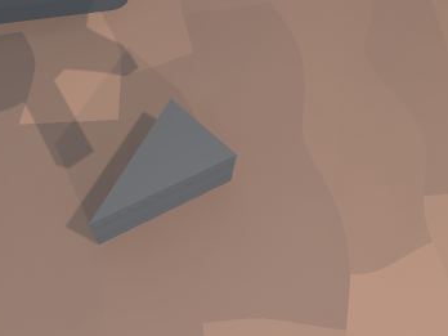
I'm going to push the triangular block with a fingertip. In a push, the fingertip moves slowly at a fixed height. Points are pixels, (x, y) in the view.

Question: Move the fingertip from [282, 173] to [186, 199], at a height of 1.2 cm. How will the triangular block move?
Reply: It slides along with almost no turn.
